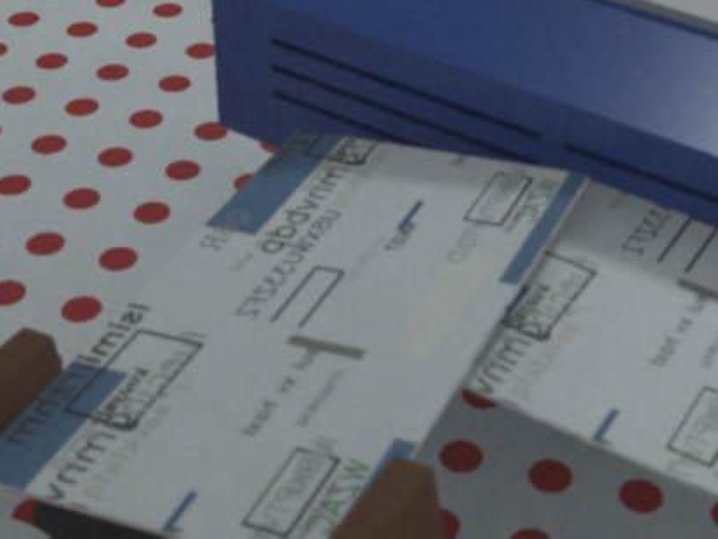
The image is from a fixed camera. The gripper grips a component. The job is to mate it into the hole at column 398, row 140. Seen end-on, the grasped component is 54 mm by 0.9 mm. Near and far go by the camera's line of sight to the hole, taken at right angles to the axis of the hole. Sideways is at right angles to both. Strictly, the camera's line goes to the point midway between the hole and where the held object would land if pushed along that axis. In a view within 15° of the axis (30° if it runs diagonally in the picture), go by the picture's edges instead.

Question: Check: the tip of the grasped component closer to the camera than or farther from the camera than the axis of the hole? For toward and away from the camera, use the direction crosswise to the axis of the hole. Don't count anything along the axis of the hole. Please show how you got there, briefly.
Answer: Tip at (437, 152), hole at (398, 140)
Gap along the axis ≈ 6.8 mm
Pushed straight in, it lands at (458, 133)
Its miss has a component of 48.2 px closer to the camera
Scale that way ≈ 4.12 px/mm
Offset = 48.2 / 4.12 = 11.7 mm
Final answer: Closer
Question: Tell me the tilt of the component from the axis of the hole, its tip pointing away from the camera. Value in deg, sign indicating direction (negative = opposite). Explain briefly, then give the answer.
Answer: Tip at (437, 152)
50 mm back along its center line: (286, 340)
If it were straight, that would be at (255, 322)
The difference has a component of 9.4 px closer to the camera
At about 4.26 px/mm, that's 9.4 / 4.26 = 2.2 mm
Its tail end leans asin(2.2 / 50) = 3° that way, so its tip points farther from the camera
Final answer: 3
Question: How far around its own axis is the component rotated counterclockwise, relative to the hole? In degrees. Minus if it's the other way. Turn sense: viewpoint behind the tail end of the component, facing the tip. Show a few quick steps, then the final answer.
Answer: Across its tip, its midline runs from (304, 131) to (581, 175)
Matched to the hole, that would run from (302, 112) to (581, 195)
So it's rolled about 9° counterclockwise
Final answer: 9
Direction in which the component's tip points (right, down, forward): [0.39, -0.51, 0.77]
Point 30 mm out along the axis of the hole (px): (298, 229)
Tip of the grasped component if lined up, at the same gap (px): (377, 158)
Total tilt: 6°
